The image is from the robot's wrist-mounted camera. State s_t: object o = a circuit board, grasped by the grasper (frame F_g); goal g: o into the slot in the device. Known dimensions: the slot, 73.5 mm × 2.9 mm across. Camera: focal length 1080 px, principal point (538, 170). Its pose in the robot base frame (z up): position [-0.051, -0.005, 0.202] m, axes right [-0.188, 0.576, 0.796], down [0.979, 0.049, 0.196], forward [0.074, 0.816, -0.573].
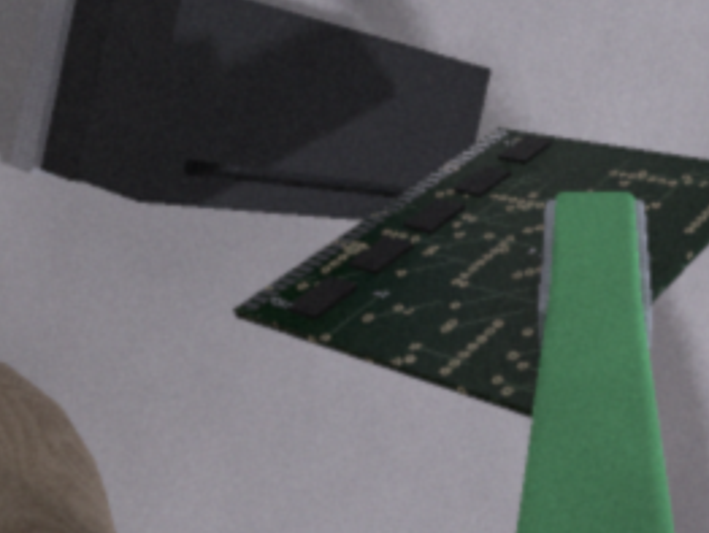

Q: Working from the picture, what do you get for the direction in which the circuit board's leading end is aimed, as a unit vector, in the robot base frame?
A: [0.06, 0.00, -1.00]
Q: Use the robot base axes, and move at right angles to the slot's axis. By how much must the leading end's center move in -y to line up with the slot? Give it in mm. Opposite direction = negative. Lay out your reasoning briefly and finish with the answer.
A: Move down in the image ≈ -2.1 mm, along [0.98, -0.18, 0.00]
Move away from the camera ≈ 10.5 mm, along [0.18, 0.98, 0.00]
y: -2.1 × -0.18 + 10.5 × 0.98 = 10.7 mm
Answer: -10.7
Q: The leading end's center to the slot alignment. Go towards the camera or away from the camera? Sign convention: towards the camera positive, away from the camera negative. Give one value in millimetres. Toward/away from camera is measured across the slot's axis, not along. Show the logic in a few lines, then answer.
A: Leading end at (382, 210), slot at (332, 184)
Gap along the axis ≈ 25.1 mm
Pushed straight in, it lands at (292, 183)
Its miss has a component of 37.9 px towards the camera
Scale that way ≈ 3.61 px/mm
Offset = 37.9 / 3.61 = 10.5 mm
Answer: -10.5
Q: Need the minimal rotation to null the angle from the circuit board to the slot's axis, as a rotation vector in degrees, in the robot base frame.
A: [0, 3, 0]
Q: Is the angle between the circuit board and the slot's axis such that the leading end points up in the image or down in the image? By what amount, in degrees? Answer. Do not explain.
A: Down, 3 degrees
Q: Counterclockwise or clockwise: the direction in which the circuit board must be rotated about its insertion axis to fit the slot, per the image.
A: clockwise
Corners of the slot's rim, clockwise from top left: (187, 159), (445, 191), (442, 203), (184, 174)
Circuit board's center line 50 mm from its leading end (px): (608, 261)
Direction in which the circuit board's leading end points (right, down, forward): [-0.80, -0.14, 0.58]
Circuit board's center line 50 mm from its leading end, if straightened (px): (605, 278)
